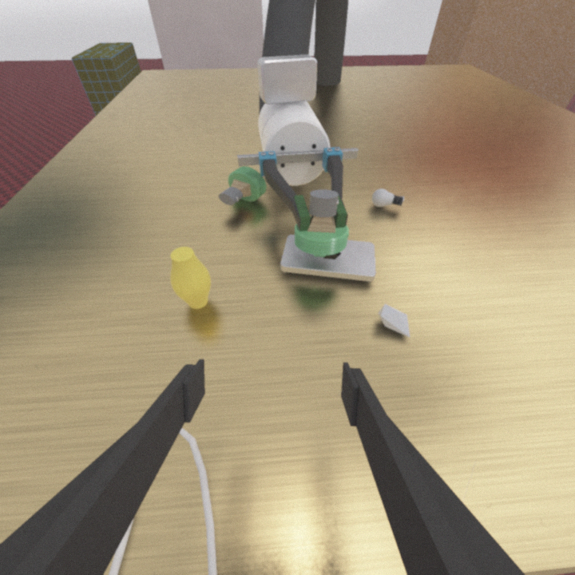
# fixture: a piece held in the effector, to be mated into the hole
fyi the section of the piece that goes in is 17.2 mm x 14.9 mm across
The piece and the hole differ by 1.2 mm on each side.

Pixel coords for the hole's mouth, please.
[329, 252]

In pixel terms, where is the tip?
[319, 251]

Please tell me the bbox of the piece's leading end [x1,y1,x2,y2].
[311, 246, 328, 257]

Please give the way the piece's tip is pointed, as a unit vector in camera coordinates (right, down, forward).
[0.02, 0.68, 0.73]

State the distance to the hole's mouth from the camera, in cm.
28.4 cm

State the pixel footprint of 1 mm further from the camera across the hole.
0.7

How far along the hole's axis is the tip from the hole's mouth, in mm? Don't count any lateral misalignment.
7 mm

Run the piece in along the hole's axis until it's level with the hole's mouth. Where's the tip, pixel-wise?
[319, 257]

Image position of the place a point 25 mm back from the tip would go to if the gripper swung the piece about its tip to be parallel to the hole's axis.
[322, 228]

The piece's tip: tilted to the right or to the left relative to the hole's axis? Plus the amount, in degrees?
right, 1 degree

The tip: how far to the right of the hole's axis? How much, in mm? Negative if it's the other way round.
-9

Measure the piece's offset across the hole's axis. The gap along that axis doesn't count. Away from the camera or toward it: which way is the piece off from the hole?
toward

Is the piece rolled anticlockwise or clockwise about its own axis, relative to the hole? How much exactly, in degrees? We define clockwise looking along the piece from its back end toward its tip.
anticlockwise, 2 degrees

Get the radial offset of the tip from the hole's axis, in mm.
12 mm

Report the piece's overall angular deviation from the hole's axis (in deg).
1 degree
